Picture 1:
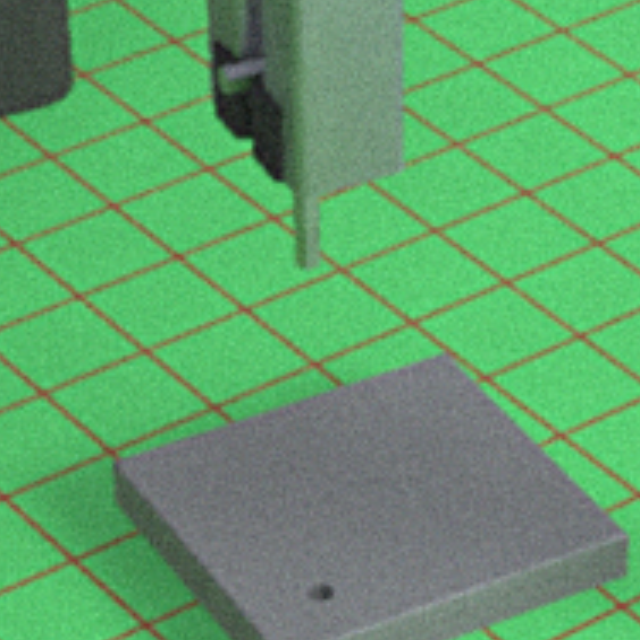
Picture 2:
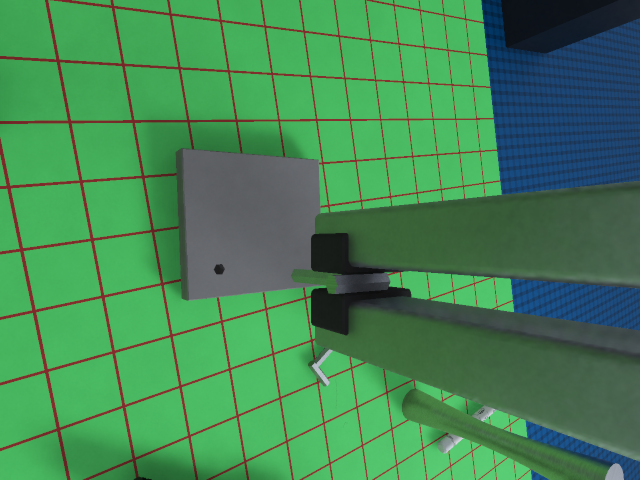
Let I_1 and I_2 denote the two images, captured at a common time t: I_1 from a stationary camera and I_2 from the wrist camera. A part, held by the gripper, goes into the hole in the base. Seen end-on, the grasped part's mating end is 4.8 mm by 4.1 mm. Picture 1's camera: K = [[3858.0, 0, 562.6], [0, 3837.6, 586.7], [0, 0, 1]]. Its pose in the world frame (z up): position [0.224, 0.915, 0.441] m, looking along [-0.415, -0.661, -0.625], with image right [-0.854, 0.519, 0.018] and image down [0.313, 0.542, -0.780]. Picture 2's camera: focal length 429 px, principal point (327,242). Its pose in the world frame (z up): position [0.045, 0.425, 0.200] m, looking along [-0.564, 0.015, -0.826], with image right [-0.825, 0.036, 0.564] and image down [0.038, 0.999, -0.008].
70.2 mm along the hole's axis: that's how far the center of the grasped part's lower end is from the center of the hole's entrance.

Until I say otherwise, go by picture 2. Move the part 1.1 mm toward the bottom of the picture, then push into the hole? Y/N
No. Roll the part 2° counterclockwise, as seen from its back end. Then make that move, and push it straight in.
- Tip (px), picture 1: (308,263)
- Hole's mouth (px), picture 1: (320,592)
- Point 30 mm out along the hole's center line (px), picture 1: (317,458)
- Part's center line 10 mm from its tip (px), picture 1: (306,212)
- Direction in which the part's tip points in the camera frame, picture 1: [-0.01, 0.79, 0.61]
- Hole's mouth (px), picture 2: (219,269)
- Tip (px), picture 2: (296,275)
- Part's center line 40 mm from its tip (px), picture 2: (379,281)
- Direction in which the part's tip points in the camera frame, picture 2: [-0.56, 0.02, 0.83]
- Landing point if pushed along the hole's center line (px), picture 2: (219,266)
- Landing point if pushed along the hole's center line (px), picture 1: (317,589)
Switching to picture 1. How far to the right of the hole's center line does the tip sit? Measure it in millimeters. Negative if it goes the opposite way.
-0.6
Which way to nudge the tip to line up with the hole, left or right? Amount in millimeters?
Right, 0.6 mm
